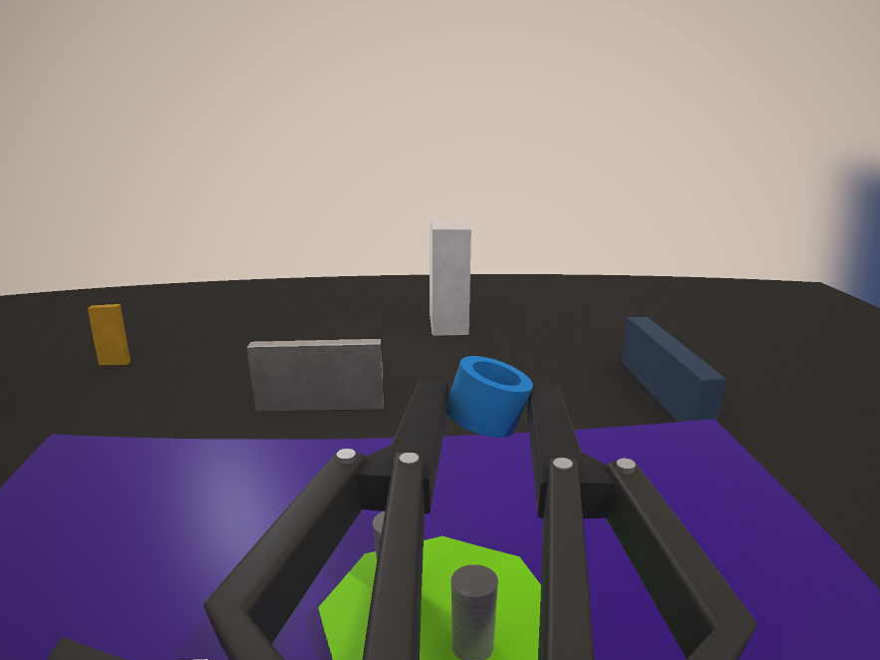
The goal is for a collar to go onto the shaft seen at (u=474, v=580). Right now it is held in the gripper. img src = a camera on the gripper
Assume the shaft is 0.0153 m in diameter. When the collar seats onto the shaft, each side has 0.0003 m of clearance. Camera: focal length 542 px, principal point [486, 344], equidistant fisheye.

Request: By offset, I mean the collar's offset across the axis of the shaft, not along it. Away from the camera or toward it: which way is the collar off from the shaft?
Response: away

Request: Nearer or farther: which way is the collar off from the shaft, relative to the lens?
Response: Farther

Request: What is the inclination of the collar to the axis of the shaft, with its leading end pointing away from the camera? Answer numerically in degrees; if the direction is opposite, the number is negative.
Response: -2

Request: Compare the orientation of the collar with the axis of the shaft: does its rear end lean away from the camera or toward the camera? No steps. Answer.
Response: away

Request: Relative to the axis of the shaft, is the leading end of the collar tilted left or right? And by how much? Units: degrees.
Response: left, 17°

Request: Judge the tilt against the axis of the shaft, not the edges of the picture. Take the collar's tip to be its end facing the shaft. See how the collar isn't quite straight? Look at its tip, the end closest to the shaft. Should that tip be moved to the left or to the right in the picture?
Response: Right

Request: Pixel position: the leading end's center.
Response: [480, 417]

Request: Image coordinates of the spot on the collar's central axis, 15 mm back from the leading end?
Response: [495, 376]

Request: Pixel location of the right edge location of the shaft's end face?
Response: [498, 580]

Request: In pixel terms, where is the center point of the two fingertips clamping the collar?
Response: [488, 397]

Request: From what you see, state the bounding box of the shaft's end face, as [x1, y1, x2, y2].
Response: [451, 564, 498, 596]

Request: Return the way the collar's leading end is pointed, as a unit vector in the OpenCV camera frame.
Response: [-0.32, 0.90, 0.30]

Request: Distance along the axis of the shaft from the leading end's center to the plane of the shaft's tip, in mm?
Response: 46.9 mm

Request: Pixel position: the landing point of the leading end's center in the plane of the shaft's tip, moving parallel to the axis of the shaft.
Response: [477, 530]
